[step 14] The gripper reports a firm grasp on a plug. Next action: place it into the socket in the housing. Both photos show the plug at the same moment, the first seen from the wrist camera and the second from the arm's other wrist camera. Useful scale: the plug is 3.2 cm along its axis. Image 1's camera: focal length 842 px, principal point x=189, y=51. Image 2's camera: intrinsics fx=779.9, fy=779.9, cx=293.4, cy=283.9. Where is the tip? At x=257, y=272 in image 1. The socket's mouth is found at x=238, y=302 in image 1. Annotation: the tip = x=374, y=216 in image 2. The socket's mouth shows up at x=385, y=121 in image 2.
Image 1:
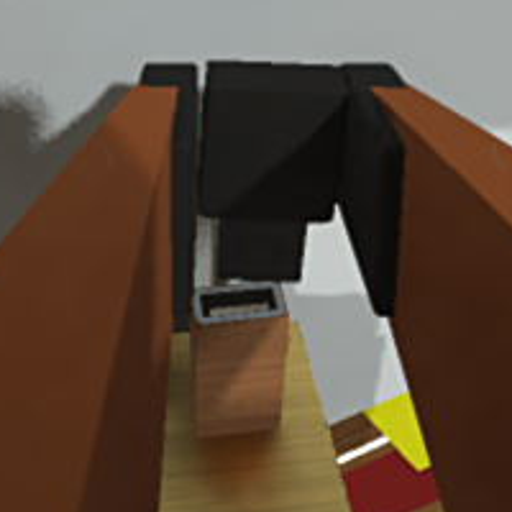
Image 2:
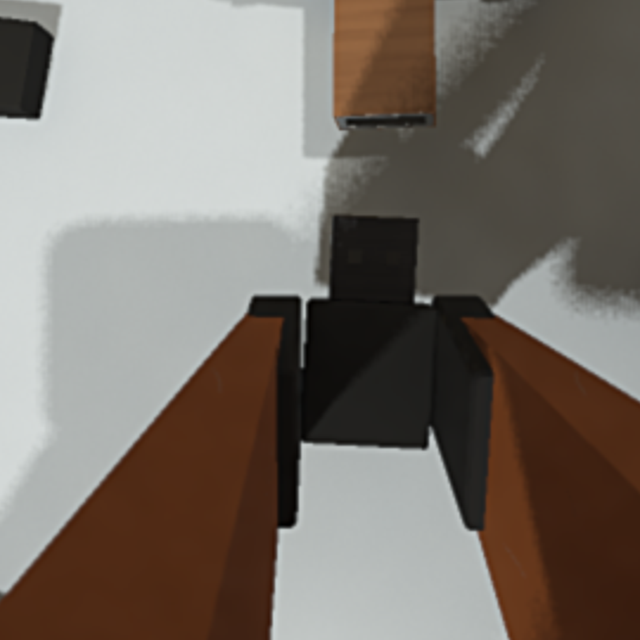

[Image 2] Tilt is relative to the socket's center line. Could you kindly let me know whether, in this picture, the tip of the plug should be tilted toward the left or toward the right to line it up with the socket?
The tip should be tilted toward the left.
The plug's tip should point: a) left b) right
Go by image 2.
a
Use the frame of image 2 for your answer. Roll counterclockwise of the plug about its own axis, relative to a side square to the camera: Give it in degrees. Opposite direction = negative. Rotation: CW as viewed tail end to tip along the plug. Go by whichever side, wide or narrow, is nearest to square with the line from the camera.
-4
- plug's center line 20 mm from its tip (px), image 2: x=367, y=357
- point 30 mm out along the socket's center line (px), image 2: x=385, y=317
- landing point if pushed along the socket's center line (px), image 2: x=374, y=104
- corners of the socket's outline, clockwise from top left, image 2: x=344, y=118, x=425, y=115, x=426, y=124, x=347, y=127
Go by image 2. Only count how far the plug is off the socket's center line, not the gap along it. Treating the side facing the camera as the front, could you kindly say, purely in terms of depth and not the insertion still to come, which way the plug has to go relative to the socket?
Toward the back
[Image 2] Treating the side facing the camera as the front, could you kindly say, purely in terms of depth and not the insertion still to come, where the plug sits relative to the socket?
In front of it
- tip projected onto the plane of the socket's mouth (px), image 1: x=254, y=344
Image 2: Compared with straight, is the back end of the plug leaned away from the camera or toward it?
Away from the camera
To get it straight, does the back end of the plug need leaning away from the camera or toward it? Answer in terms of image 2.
Toward the camera
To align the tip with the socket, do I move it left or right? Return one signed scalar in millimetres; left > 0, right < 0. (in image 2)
-2
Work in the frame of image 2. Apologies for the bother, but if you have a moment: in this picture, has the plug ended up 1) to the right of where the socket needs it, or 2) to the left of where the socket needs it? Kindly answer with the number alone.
2
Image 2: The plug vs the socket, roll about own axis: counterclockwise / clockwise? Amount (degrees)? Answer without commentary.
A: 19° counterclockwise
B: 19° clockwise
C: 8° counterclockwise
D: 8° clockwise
D
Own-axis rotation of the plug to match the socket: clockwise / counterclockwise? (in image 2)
counterclockwise
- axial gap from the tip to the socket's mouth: 16 mm
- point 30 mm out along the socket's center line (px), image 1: x=242, y=160
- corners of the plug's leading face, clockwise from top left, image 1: x=215, y=259, x=298, y=263, x=301, y=284, x=216, y=281
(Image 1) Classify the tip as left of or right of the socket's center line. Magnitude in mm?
3 mm right
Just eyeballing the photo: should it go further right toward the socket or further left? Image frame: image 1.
It should go further left.
